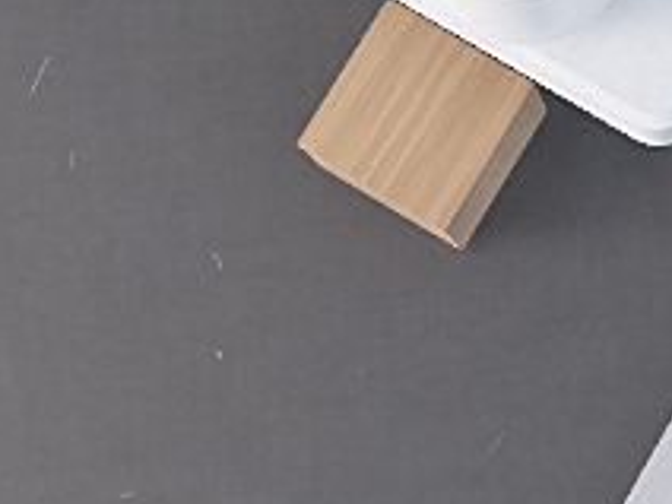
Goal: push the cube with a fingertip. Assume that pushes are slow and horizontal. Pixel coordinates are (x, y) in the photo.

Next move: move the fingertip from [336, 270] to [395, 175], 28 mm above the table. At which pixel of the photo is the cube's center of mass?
[426, 126]

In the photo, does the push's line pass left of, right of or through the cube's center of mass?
Through it

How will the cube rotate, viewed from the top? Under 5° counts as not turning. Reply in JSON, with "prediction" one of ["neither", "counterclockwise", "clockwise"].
{"prediction": "neither"}
